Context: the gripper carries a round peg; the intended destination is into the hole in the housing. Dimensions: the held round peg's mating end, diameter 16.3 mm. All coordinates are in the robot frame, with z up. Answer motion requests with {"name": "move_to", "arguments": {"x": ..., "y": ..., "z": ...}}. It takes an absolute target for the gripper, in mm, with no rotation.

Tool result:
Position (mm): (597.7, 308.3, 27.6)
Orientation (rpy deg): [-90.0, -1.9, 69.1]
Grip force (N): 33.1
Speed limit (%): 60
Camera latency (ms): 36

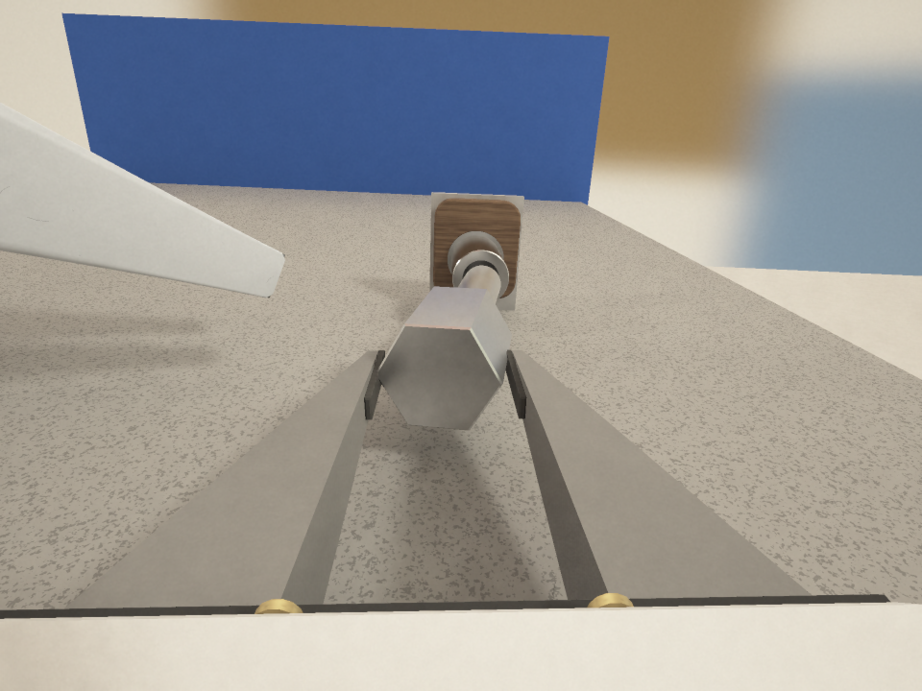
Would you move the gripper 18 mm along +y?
{"name": "move_to", "arguments": {"x": 597.7, "y": 326.3, "z": 27.6}}
